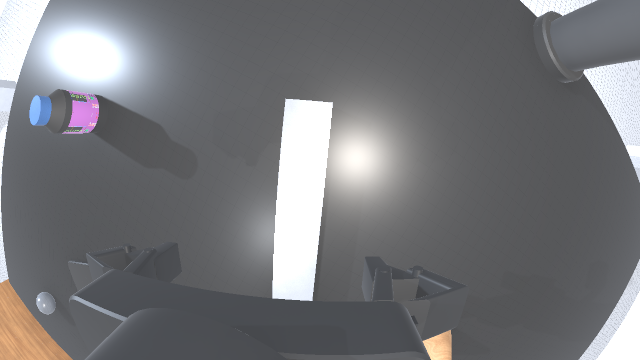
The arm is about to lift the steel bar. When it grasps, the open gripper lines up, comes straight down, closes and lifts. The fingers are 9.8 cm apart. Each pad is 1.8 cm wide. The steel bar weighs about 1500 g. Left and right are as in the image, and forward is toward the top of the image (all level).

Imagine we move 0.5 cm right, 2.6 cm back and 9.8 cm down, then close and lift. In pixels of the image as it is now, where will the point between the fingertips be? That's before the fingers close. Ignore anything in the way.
(296, 243)

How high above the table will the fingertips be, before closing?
0.9 cm

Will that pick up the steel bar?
Yes
